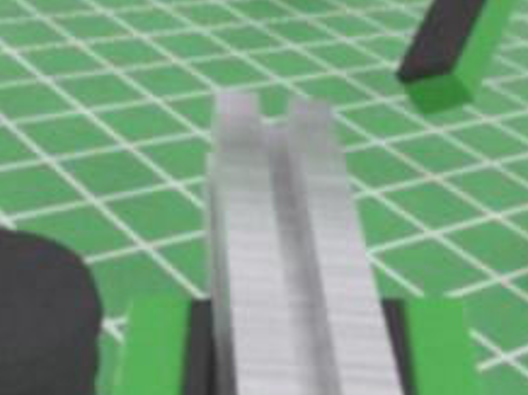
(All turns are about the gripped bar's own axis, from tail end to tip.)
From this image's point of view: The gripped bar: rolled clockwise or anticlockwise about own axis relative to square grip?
clockwise
